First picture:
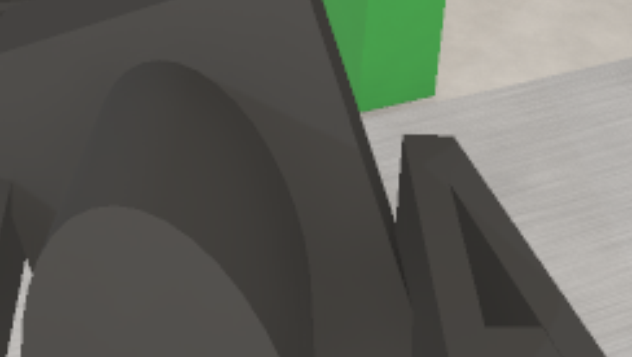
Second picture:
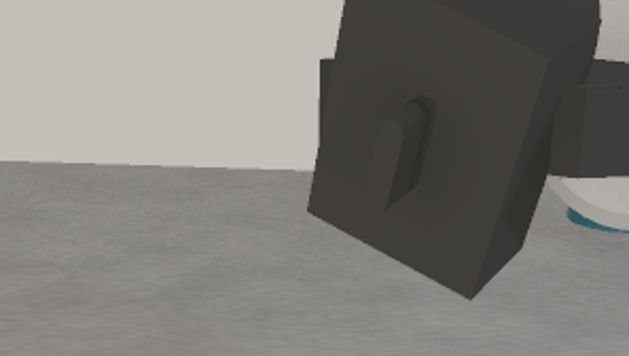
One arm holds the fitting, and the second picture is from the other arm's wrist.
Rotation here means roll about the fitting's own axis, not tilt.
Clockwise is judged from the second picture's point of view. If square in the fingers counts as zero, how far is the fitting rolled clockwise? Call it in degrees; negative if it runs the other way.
19
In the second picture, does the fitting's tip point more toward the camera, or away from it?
toward
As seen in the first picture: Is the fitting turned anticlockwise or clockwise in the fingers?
anticlockwise
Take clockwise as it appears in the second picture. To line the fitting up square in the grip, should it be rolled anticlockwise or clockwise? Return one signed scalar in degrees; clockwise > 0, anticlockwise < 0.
-19
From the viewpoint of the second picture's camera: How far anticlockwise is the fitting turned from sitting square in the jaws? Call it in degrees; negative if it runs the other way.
-19
